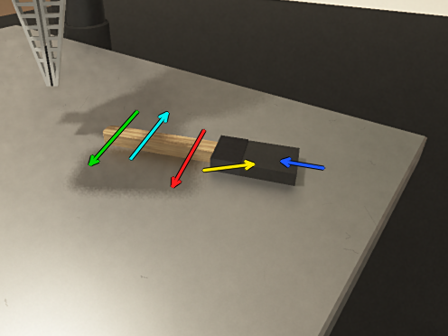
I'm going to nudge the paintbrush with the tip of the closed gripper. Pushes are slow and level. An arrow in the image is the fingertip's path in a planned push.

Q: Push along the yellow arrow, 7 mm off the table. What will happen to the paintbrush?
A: It slides, and turns counterclockwise by about 10° (seen from above).
